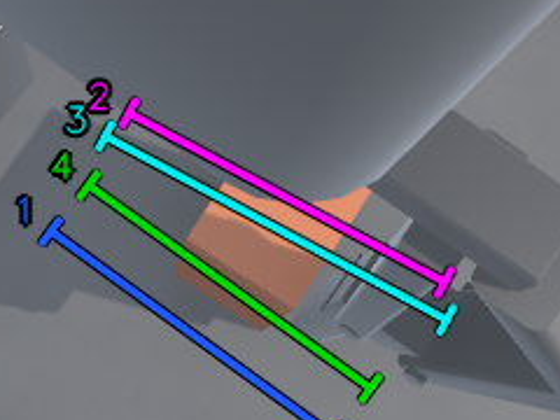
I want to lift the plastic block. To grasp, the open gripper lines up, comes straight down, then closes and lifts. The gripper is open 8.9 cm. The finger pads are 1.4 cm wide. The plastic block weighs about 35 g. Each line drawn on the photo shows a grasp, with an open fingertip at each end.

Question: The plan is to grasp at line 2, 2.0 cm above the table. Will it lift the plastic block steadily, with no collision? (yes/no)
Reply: yes
